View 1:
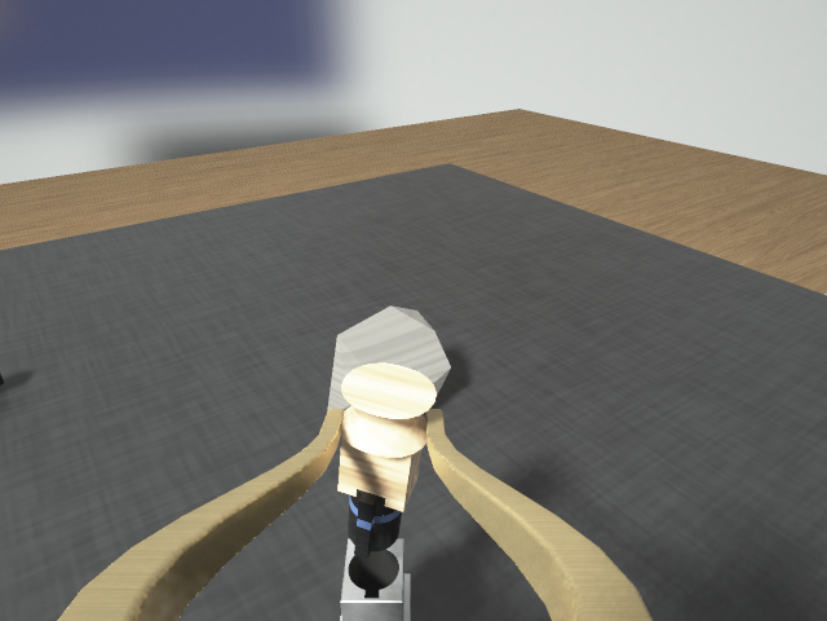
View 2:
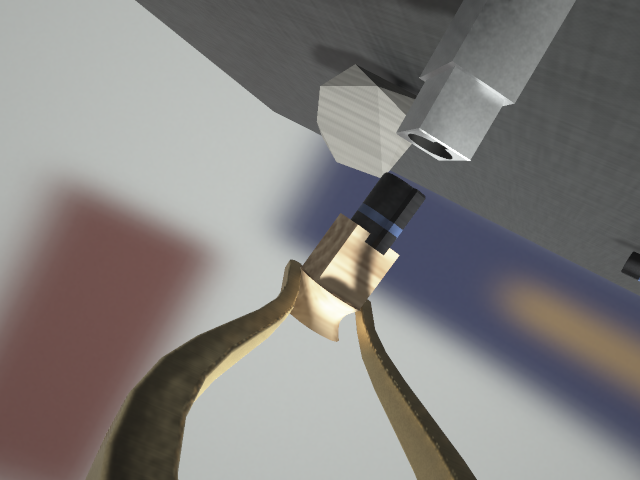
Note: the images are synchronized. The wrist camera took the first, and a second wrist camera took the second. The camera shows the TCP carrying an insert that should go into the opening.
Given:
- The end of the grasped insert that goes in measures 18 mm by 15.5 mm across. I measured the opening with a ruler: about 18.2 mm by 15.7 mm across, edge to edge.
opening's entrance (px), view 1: (373, 568)
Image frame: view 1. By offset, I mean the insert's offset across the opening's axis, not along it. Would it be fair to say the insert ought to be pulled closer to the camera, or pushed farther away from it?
pulled
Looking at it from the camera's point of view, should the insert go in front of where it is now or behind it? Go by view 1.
front
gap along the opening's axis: 14 mm
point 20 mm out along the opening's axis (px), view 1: (371, 522)
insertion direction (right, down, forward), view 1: [0.00, 0.88, 0.48]
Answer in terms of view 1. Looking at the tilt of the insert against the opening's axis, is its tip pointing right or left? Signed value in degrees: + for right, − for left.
-6
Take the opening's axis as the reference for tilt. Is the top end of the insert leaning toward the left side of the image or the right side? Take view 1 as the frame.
Right side
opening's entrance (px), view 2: (430, 146)
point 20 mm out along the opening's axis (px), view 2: (397, 202)
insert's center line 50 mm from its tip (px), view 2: (313, 311)
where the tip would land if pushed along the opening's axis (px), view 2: (427, 146)
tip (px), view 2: (404, 185)
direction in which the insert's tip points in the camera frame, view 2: [0.58, -0.81, -0.06]
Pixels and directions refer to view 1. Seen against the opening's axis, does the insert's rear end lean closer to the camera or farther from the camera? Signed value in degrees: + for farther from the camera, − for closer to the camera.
-1
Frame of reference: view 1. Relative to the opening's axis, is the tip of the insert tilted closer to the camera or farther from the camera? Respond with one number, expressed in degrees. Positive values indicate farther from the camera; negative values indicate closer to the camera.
+1
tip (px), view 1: (373, 531)
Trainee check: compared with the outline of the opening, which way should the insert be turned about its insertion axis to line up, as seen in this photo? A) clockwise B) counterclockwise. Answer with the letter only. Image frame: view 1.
B
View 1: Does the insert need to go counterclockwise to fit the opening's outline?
Yes
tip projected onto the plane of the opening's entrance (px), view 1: (374, 563)
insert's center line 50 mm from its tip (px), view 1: (388, 397)
